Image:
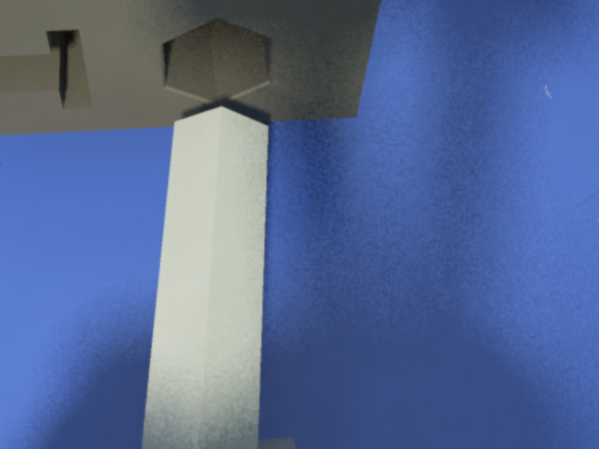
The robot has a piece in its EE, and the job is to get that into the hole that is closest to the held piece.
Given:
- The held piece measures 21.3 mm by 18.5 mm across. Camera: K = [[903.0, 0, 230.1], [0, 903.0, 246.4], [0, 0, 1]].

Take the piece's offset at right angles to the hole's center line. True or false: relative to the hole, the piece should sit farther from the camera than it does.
False
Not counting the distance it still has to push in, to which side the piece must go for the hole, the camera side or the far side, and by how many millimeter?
To the camera side, 8.6 mm.
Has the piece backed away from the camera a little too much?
Yes
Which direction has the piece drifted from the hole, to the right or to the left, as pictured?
It has drifted to the left.
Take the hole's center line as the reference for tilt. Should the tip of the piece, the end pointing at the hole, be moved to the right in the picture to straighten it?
No
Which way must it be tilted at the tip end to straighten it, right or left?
left
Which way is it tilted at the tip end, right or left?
right
